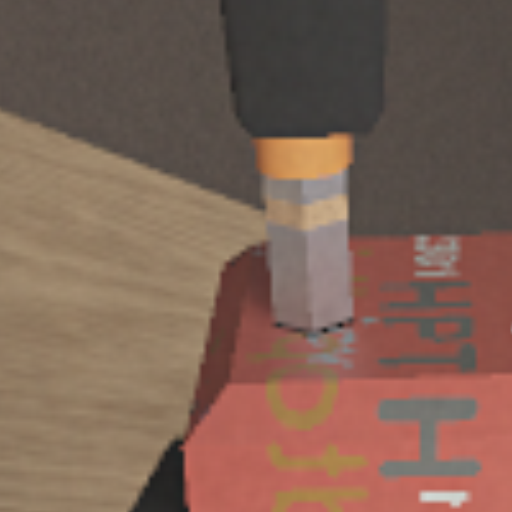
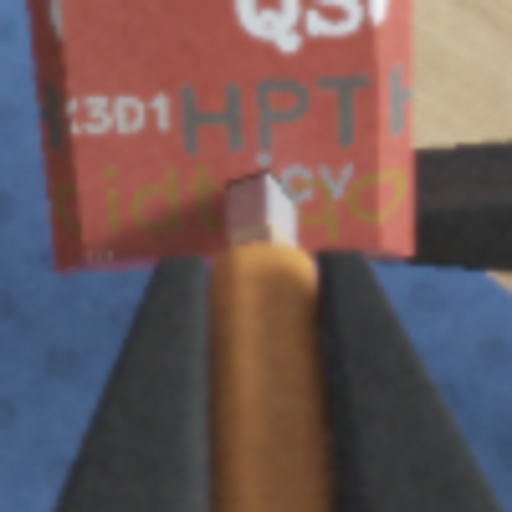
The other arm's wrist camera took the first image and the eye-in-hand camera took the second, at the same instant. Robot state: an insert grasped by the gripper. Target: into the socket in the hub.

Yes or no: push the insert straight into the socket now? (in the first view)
Yes. It's lined up and straight, so push it straight in.
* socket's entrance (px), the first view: [314, 318]
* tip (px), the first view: [314, 316]
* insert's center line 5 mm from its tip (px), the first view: [309, 236]
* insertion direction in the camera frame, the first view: [0.04, 0.91, 0.42]
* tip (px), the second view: [257, 201]
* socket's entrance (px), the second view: [257, 200]
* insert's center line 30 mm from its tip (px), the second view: [270, 475]
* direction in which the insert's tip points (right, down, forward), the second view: [0.01, -0.49, 0.87]
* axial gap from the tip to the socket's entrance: 0 mm
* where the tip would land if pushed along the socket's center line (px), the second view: [257, 200]
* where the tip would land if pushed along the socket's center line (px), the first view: [314, 318]
